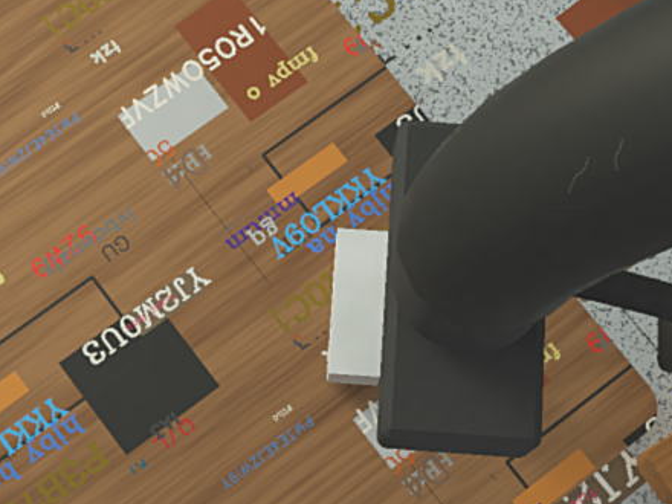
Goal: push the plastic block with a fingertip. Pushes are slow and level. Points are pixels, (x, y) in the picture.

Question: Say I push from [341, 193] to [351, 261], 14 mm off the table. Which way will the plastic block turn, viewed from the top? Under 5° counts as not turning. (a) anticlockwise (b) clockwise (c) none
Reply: c
